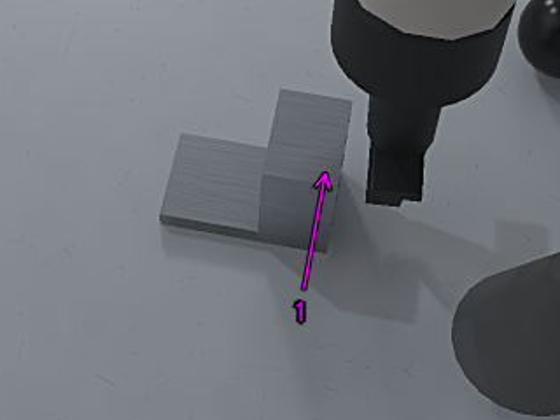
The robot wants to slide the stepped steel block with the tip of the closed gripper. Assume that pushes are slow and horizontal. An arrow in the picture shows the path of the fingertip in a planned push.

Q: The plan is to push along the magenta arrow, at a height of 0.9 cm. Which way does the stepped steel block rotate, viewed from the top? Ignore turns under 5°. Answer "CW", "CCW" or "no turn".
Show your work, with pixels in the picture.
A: The push goes from [303, 288] to [325, 174].
In the picture, it goes mostly up.
The center of mass is at [288, 175]. Projected to the push's height, it's at [286, 193].
The push's line passes right of the center of mass.
Pushing up, right of the center of mass, turns it counterclockwise.
Answer: CCW
